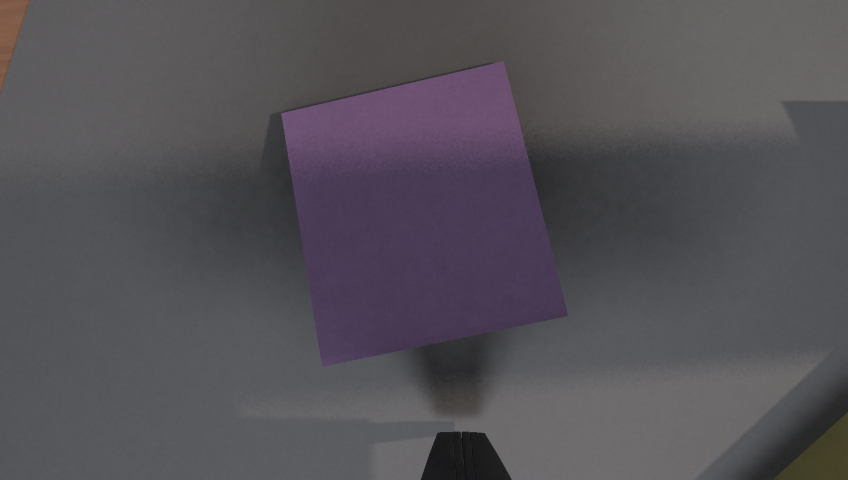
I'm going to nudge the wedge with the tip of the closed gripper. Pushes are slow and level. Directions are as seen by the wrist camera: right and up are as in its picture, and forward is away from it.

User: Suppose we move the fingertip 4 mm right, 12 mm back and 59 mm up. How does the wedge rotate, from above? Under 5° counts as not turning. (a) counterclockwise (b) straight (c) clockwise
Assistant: a

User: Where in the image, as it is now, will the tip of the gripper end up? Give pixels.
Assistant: [480, 232]

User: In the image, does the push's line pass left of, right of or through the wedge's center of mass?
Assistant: Right of it
